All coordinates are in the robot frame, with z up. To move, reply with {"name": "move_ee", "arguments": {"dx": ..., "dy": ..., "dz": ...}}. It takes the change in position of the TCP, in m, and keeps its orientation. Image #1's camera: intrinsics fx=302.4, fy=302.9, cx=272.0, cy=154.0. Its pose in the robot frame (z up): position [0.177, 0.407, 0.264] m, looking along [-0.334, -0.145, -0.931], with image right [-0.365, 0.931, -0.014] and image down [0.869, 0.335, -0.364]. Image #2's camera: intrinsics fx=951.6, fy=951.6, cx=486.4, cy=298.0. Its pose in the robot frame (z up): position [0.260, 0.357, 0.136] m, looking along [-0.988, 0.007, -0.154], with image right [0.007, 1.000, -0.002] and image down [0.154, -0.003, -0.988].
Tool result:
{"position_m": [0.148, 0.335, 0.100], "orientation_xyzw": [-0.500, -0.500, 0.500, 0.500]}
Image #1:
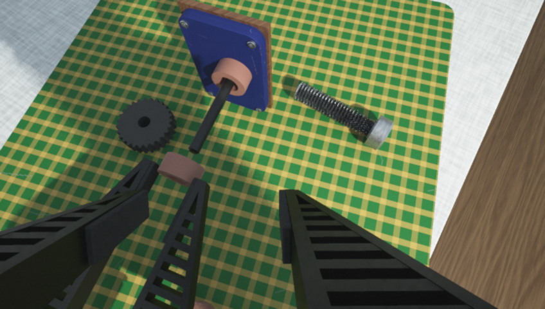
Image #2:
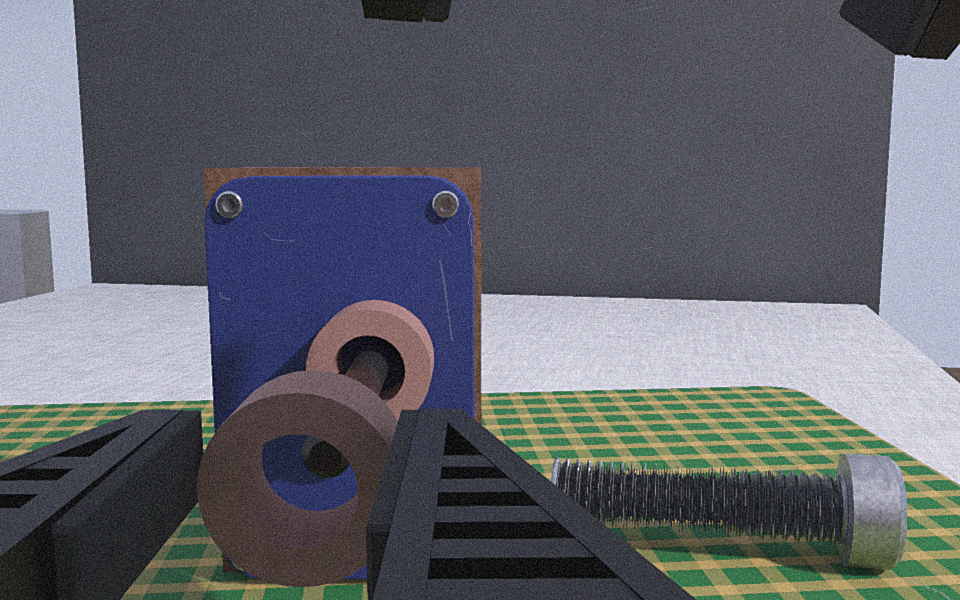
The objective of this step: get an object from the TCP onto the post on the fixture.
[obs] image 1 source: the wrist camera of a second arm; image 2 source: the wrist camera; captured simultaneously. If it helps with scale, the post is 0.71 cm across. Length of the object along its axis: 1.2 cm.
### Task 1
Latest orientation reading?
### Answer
[-0.500, -0.500, 0.500, 0.500]

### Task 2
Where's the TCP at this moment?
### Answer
[0.148, 0.335, 0.100]

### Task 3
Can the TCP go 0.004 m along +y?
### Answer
{"name": "move_ee", "arguments": {"dx": 0.000, "dy": 0.004, "dz": 0.000}}
